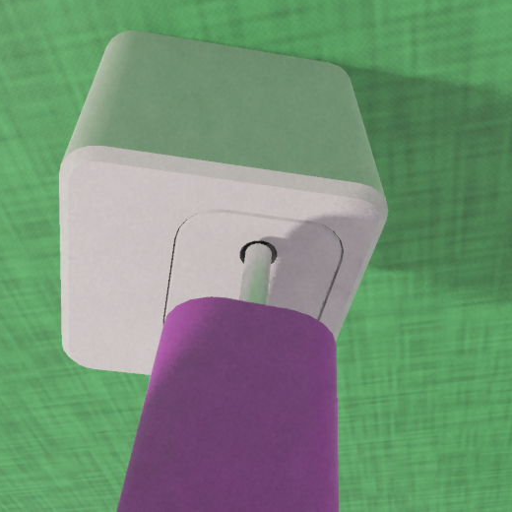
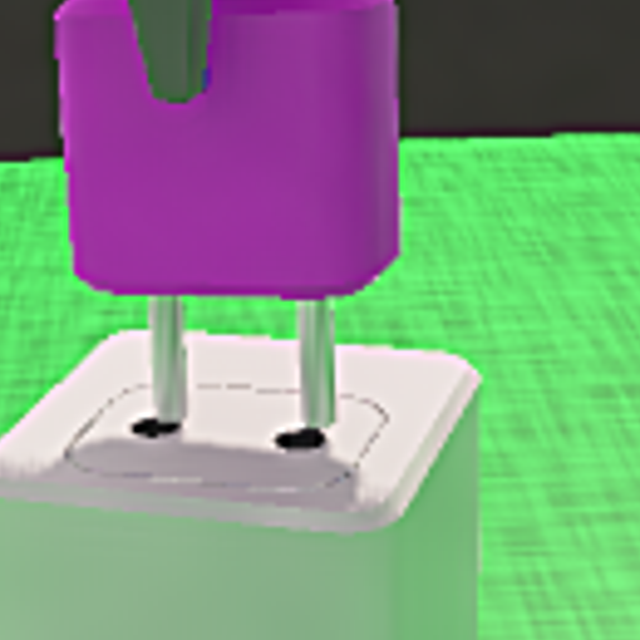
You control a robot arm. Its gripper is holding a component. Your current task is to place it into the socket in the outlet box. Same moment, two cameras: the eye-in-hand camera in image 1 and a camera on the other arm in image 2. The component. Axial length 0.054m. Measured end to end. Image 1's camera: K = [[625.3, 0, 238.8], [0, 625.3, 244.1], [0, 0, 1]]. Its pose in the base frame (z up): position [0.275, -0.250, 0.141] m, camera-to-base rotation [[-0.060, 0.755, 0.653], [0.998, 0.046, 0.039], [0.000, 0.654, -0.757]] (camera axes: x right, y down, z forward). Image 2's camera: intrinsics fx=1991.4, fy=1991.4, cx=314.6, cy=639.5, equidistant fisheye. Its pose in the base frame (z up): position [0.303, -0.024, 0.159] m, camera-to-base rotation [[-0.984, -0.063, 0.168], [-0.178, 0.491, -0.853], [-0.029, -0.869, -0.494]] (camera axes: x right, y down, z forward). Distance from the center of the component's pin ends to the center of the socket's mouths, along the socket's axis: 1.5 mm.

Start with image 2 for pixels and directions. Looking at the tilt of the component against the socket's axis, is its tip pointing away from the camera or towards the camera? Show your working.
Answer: If it were straight, the component would be seen about 67° from end-on
It's seen about 73° from end-on
Its back end leans 73 - 67 = 6° away from the camera, so its tip points towards the camera
Final answer: Towards

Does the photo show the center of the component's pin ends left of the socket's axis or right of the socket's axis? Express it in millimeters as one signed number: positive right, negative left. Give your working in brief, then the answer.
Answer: Tip at [245, 423], socket at [227, 433]
Gap along the axis ≈ 1.5 mm
Pushed straight in, it lands at [245, 434]
Its miss has a component of 18.4 px right
Scale that way ≈ 8.09 px/mm
Offset = 18.4 / 8.09 = 2.3 mm
Final answer: 2.3

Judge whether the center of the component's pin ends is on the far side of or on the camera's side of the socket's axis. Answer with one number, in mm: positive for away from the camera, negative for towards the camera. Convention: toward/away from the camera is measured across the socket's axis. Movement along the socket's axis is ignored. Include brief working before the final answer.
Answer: Image 2: tip at [245, 423], socket at [227, 433]
Image 1: tip at [250, 289], socket at [248, 292]
Let g be the gap along the axis, d the offset away from image 2's camera, and s the offset to the right in image 2
s ≈ 2.3 mm
In image 2 it looks 1.1 mm out along the axis: 0.92 g + 0.4 d = 1.1
In image 1 it looks 0.3 mm across the axis (right is positive): -0.99 d - 0.15 s = 0.3
Solving: g = 1.5 mm, d = -0.7 mm
Final answer: -0.7

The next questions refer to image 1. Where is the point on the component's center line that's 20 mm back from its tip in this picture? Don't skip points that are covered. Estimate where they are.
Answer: [238, 382]

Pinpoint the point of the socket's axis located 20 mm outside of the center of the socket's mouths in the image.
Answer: [249, 382]

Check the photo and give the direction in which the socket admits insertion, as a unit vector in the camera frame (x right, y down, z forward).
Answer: [0.00, -0.65, 0.76]

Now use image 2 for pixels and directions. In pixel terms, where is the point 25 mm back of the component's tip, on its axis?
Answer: [235, 224]

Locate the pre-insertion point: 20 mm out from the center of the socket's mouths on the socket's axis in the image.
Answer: [219, 280]

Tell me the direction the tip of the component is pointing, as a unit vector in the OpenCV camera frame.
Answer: [0.03, 0.92, 0.40]

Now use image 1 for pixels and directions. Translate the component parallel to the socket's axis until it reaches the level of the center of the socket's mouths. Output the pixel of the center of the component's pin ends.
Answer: [249, 283]
